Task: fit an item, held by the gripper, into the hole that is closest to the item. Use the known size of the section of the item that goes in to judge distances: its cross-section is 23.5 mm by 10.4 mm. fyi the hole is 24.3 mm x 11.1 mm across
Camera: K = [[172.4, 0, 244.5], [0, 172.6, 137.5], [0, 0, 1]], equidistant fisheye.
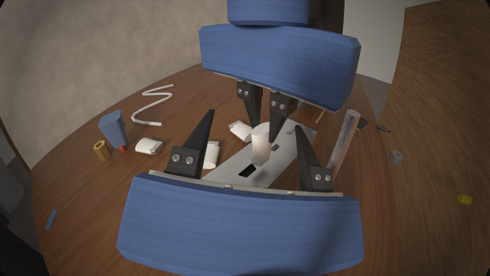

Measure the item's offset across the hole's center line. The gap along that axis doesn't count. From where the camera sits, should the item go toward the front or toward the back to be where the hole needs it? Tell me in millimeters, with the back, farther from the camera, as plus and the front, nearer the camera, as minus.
-4.2 mm
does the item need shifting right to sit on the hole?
no
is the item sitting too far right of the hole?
yes
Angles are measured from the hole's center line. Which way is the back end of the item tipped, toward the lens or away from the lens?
Away from the lens
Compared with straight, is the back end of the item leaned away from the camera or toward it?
Away from the camera
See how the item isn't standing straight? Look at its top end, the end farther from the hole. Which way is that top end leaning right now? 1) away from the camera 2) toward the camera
1
